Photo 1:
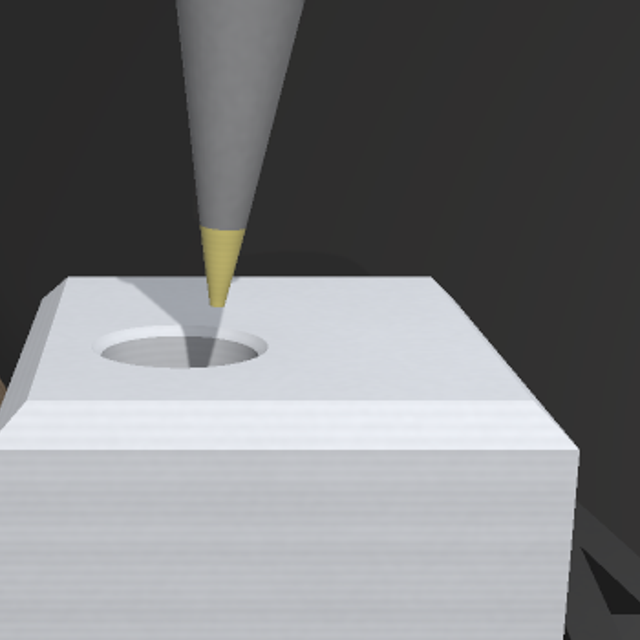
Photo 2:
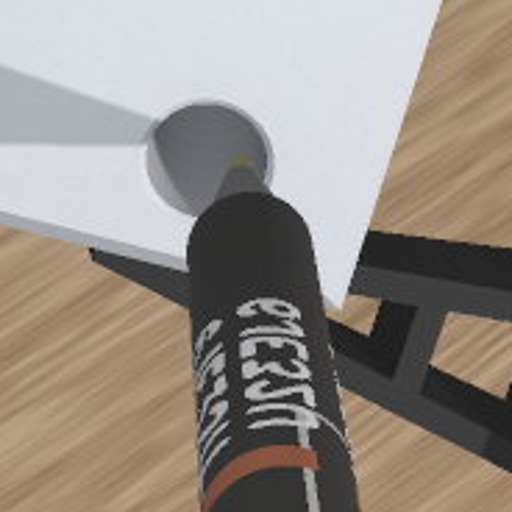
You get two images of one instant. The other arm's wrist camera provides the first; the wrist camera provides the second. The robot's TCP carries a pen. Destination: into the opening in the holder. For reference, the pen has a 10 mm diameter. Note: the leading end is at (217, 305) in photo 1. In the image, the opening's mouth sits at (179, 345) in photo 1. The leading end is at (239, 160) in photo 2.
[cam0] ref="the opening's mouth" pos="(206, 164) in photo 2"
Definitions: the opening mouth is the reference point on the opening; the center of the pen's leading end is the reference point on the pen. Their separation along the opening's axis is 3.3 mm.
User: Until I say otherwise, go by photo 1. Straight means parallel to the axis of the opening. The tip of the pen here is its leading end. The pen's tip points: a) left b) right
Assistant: a
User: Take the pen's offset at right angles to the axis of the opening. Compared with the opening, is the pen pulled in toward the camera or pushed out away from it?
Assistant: Pulled in
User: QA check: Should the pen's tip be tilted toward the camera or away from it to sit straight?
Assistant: The tip should be tilted 2° toward the camera.
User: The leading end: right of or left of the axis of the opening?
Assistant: right
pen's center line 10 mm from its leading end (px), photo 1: (228, 153)
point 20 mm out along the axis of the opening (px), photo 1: (180, 42)
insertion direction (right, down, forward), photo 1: [0.00, 0.95, 0.30]
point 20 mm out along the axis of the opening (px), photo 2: (200, 260)
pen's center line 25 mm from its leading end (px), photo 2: (252, 269)
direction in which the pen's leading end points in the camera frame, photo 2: [-0.05, -0.51, 0.86]
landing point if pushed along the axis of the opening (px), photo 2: (239, 146)
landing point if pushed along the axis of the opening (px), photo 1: (216, 354)
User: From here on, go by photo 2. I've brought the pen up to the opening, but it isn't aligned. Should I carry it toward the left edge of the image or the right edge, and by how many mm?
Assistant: The left edge, 3 mm
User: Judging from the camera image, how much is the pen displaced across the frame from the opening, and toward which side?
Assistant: 3 mm toward the right
